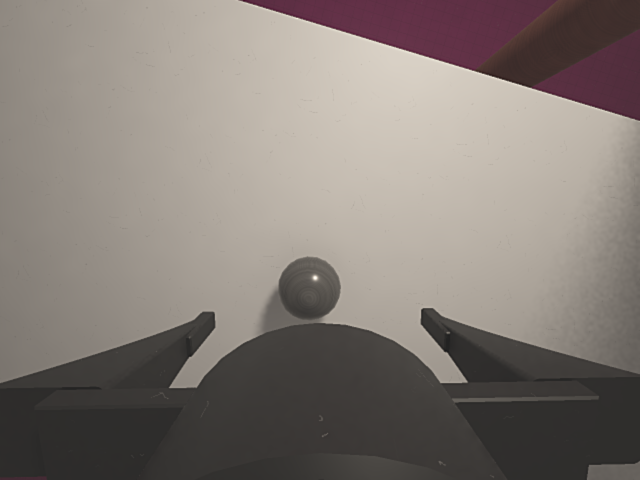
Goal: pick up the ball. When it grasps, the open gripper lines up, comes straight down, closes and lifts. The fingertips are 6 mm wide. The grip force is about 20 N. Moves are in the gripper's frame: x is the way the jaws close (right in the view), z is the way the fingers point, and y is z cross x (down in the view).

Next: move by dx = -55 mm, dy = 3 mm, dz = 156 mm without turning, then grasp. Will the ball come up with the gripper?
No

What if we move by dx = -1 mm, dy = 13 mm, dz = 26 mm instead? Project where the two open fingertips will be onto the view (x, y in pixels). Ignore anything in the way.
(231, 321) and (400, 319)

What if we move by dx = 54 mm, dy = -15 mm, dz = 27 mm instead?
(327, 271) and (497, 269)

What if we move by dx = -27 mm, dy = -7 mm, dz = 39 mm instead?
(193, 282) and (352, 280)

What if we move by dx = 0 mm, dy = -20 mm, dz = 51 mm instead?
(243, 256) and (391, 254)

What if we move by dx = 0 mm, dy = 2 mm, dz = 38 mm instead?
(238, 295) and (396, 293)

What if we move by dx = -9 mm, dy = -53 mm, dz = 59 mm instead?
(230, 205) and (376, 203)

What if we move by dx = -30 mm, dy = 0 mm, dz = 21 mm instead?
(175, 303) and (352, 301)

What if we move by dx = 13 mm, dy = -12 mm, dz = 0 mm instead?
(240, 294) and (448, 291)
